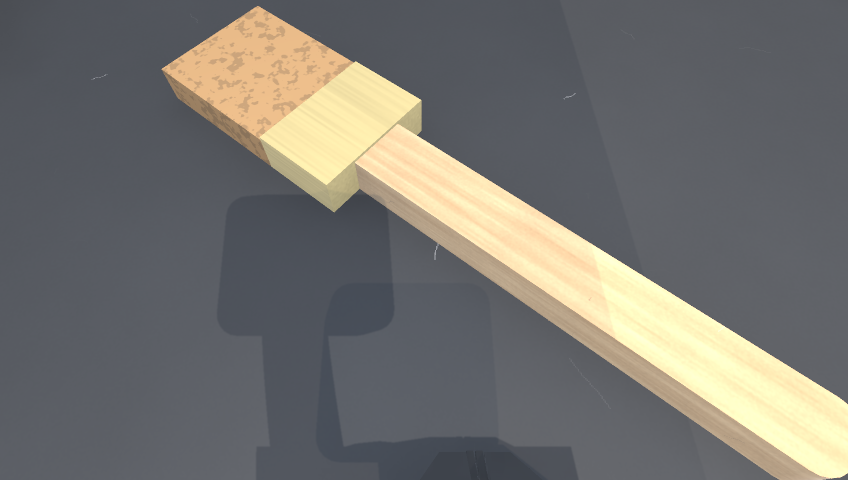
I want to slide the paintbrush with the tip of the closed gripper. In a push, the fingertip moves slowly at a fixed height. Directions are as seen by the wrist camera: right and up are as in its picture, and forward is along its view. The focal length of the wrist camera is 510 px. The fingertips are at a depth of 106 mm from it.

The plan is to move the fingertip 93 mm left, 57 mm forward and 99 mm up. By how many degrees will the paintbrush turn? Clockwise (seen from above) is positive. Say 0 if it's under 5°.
0
